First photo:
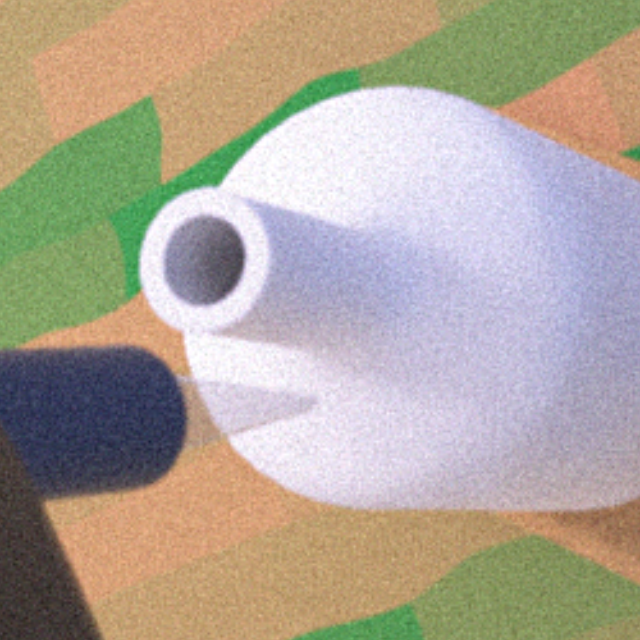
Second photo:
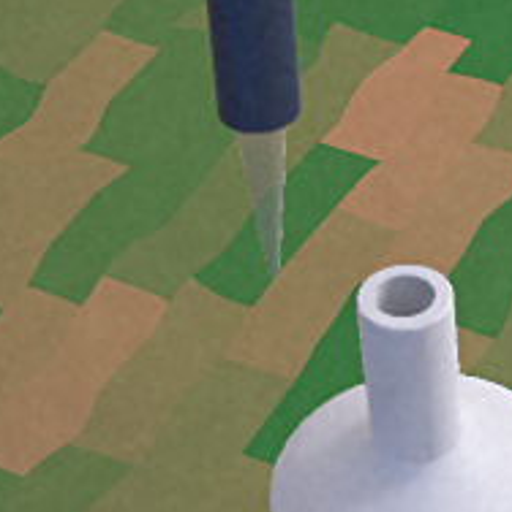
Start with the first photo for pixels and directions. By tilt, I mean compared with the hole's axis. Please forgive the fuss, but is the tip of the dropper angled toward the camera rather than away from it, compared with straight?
Yes
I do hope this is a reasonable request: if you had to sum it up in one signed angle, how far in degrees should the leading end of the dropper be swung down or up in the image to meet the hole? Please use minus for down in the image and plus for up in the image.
-6.1°
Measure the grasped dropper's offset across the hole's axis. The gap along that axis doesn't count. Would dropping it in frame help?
No
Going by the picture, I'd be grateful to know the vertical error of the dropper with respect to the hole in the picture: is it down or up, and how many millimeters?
Down, 12.7 mm
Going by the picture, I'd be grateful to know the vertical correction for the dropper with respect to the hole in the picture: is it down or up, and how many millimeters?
Up, 12.7 mm
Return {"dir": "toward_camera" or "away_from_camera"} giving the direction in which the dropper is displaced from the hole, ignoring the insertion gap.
{"dir": "toward_camera"}
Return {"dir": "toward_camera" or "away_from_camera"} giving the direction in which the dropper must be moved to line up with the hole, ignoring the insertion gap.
{"dir": "away_from_camera"}
